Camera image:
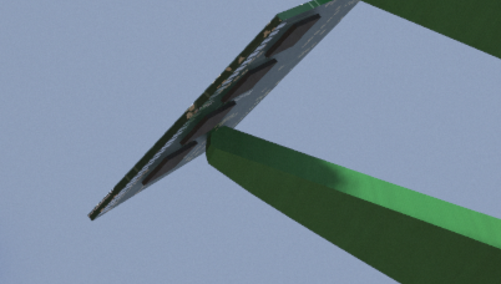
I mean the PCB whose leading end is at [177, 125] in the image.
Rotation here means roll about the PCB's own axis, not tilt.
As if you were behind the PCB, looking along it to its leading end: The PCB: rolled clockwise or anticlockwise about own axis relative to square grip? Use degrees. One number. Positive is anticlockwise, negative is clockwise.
15
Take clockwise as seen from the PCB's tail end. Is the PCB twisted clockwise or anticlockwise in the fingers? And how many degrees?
Anticlockwise, 15 degrees
